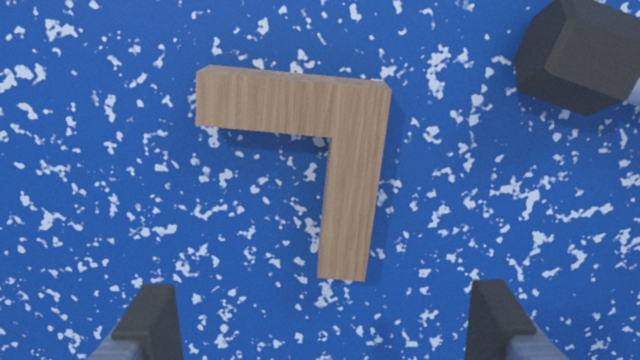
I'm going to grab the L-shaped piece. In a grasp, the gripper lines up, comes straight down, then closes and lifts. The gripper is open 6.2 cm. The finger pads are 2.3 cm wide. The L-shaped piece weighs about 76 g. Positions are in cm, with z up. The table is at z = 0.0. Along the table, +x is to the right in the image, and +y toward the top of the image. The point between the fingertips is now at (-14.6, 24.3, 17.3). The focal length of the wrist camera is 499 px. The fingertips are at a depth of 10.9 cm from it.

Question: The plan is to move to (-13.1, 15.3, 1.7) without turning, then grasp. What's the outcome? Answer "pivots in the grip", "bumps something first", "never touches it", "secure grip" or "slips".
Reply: never touches it
